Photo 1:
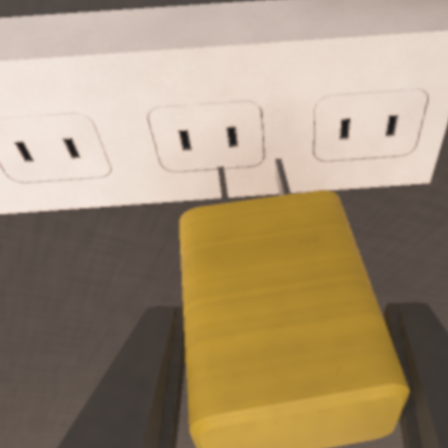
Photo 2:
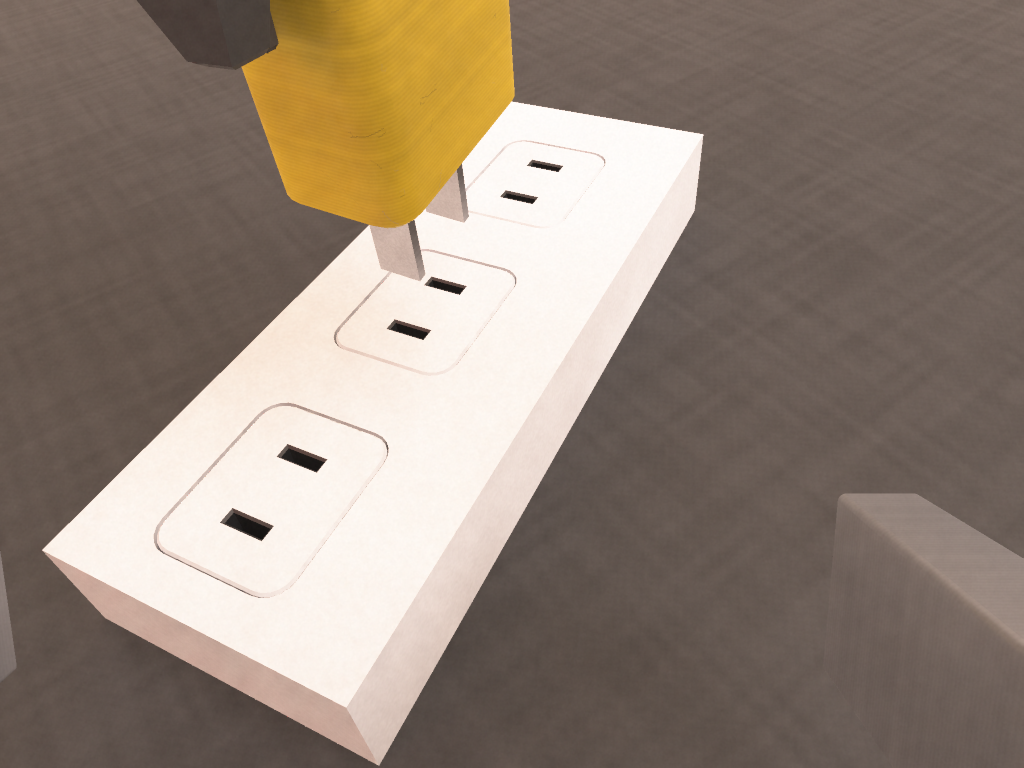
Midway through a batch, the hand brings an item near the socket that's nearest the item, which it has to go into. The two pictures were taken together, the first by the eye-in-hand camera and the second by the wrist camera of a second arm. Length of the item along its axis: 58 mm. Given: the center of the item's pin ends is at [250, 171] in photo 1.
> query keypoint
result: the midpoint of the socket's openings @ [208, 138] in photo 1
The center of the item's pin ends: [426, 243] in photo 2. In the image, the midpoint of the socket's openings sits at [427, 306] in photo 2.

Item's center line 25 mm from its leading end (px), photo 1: [267, 258]
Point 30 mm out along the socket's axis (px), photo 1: [207, 225]
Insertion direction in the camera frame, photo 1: [-0.06, -0.76, 0.65]
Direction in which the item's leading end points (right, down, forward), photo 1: [-0.16, -0.71, 0.69]
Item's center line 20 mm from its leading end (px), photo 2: [402, 121]
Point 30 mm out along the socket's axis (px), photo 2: [398, 154]
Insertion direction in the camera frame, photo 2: [0.07, 0.69, 0.72]
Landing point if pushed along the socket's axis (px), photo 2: [447, 363]
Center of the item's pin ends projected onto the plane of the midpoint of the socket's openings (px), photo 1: [246, 104]

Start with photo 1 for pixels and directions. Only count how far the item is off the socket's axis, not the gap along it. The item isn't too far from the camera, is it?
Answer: No, it isn't.

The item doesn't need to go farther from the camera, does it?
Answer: Yes, it does.

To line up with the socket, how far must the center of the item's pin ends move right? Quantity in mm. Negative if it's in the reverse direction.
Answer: -10.0

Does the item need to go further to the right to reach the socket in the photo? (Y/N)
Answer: N

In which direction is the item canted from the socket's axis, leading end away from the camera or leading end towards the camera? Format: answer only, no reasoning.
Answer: Away

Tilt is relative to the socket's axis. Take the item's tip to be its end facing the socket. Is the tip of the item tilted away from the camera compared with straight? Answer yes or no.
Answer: yes

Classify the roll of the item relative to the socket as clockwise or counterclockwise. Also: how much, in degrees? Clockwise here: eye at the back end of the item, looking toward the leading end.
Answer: 0°

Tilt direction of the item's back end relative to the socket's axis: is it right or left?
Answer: Right

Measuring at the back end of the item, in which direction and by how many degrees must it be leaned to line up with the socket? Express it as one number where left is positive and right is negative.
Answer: +5°

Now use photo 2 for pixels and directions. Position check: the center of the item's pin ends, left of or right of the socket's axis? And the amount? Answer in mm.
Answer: 1.6 mm right

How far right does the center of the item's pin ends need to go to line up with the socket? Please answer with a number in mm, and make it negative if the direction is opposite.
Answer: -1.6
